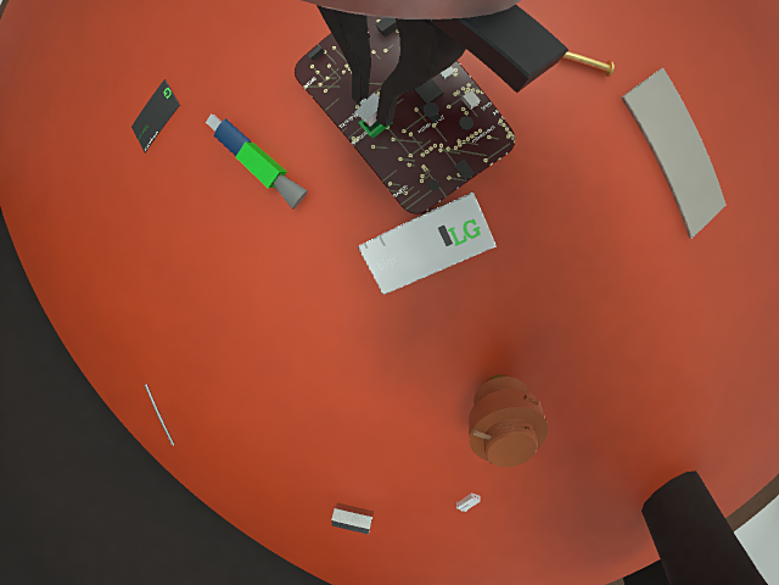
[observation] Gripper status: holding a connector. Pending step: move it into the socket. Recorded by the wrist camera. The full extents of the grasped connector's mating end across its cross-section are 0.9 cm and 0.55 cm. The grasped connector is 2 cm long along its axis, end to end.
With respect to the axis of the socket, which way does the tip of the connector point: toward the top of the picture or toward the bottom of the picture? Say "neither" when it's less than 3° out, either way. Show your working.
Tip at [373, 115]
10 mm back along its center line: [371, 111]
If it were straight, that would be at [368, 111]
The difference has a component of 0.3 px toward the bottom of the picture
At about 2.32 px/mm, that's 0.3 / 2.32 = 0.1 mm
Its back end leans asin(0.1 / 10) = 1° that way, so its tip points toward the top of the picture
Final answer: neither

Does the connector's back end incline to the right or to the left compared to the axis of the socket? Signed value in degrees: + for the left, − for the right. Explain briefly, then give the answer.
Tip at [373, 115]
10 mm back along its center line: [371, 111]
If it were straight, that would be at [368, 111]
The difference has a component of 3.4 px to the right
At about 2.43 px/mm, that's 3.4 / 2.43 = 1.4 mm
Its back end leans asin(1.4 / 10) = 8° that way, so its tip points to the left
Final answer: -8

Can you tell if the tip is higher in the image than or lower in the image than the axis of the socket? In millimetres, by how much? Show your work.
Tip at [373, 115], socket at [374, 121]
Gap along the axis ≈ 2.9 mm
Pushed straight in, it lands at [374, 116]
Its miss has a component of 4.9 px toward the top of the picture
Scale that way ≈ 2.14 px/mm
Offset = 4.9 / 2.14 = 2.3 mm
Final answer: Higher, 2.3 mm

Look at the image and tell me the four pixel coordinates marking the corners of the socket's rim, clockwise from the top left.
[362, 123], [378, 110], [386, 119], [370, 132]

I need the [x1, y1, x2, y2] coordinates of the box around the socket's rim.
[362, 110, 386, 132]

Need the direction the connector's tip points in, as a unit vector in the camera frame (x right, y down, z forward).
[0.01, -0.37, 0.93]

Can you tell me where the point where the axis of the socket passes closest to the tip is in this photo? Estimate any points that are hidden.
[372, 120]
